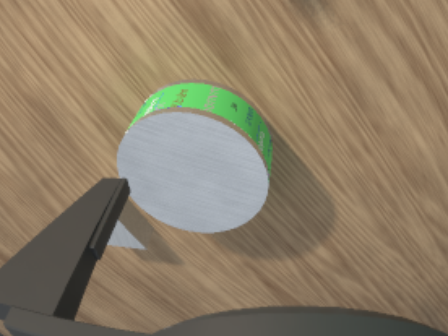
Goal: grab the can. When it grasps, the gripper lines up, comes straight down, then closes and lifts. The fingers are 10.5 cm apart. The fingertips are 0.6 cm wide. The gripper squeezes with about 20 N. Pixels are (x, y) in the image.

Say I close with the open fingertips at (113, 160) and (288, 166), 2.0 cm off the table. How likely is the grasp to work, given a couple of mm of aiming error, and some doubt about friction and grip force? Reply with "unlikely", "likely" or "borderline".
likely
